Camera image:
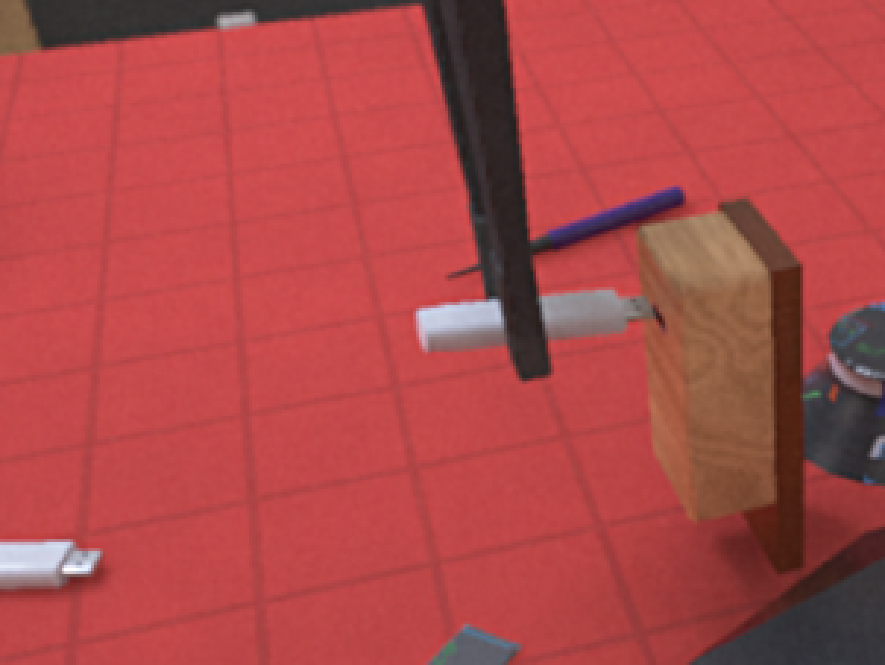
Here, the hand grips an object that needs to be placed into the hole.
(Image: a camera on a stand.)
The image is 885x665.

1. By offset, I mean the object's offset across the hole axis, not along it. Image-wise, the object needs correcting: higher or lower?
Lower
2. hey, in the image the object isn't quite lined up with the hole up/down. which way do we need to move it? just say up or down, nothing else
down
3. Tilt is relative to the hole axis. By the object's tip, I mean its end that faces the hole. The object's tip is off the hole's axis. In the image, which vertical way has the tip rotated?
Down
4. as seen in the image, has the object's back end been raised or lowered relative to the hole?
it's been raised.
